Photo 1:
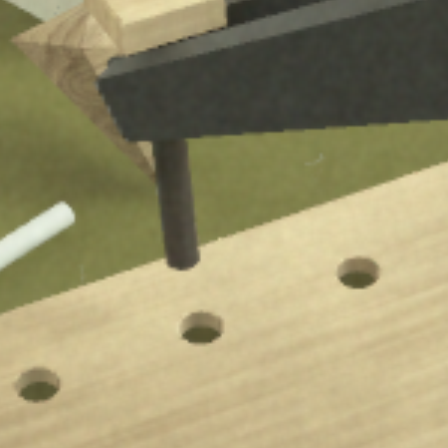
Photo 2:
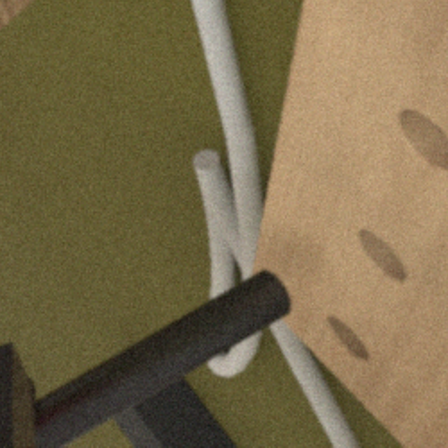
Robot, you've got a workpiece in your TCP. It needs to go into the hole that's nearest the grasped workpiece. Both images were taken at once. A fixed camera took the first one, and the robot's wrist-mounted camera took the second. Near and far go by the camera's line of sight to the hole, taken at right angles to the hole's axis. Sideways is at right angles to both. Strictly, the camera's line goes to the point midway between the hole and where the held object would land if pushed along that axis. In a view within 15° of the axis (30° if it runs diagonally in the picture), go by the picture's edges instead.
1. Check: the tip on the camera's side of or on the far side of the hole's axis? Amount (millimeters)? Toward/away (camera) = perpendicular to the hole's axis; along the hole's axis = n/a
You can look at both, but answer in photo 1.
far side, 4.2 mm
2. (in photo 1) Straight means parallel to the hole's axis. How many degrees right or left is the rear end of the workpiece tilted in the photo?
2.7° left.
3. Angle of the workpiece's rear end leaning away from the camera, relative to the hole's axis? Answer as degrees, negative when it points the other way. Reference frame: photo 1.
9.5
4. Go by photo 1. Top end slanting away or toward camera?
away
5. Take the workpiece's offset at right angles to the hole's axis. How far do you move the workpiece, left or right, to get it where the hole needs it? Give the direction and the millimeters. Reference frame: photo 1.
2.3 mm right
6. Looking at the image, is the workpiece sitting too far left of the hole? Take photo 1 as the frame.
Yes
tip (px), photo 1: [183, 262]
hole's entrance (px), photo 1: [200, 326]
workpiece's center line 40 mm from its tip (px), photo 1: [159, 52]
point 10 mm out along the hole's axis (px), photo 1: [198, 284]
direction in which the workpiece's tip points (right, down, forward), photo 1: [0.08, 0.80, 0.60]
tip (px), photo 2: [279, 289]
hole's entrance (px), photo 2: [380, 256]
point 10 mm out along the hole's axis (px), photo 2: [317, 311]
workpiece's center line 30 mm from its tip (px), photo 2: [48, 424]
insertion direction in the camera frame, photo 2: [0.77, -0.56, 0.30]
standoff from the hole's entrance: 11.1 mm
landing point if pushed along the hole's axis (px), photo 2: [349, 229]
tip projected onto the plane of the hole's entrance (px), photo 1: [185, 308]
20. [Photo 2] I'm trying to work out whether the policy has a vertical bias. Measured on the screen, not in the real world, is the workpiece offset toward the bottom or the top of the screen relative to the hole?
Top
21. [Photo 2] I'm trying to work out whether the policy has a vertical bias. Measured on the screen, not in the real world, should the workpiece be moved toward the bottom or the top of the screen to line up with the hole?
Bottom
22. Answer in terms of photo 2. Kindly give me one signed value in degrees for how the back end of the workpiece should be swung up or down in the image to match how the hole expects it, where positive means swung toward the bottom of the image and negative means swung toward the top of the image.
+9.8°
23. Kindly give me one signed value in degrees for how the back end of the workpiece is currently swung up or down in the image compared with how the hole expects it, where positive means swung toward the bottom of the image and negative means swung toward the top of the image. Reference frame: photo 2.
-9.8°
